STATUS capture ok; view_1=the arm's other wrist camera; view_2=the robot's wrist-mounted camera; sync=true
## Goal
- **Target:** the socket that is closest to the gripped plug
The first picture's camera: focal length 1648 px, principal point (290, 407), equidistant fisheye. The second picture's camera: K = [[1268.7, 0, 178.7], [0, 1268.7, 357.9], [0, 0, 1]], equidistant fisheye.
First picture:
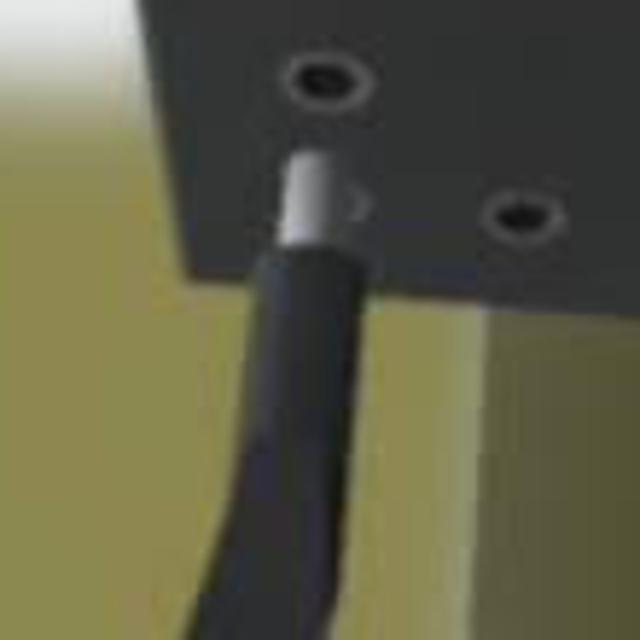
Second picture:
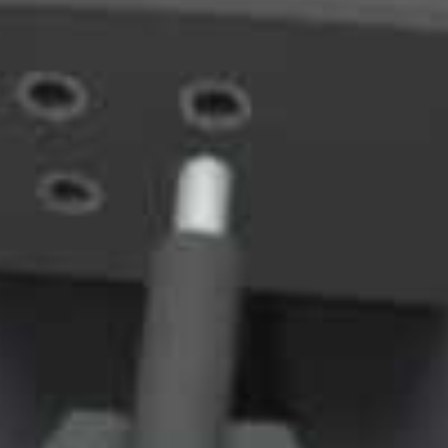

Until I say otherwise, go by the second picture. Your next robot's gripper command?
Move the gripped plug 1 mm toward the camera. Then guide it straight in.

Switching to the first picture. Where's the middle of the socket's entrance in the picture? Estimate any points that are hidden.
(326, 82)

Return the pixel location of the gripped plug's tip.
(322, 164)

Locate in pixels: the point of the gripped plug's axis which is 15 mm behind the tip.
(306, 316)

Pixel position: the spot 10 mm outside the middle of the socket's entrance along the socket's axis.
(314, 176)

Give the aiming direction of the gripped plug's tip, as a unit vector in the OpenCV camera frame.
[0.09, -0.88, 0.47]

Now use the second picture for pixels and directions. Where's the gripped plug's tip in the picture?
(206, 169)

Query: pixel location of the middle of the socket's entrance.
(215, 105)

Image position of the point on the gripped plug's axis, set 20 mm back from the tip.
(190, 329)

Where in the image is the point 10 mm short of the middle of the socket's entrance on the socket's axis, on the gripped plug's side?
(206, 176)

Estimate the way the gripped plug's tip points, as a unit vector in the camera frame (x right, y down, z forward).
[0.09, -0.88, 0.47]

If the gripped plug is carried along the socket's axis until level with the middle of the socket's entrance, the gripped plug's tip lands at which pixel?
(215, 108)

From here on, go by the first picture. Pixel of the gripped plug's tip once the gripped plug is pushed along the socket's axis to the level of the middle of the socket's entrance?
(332, 83)
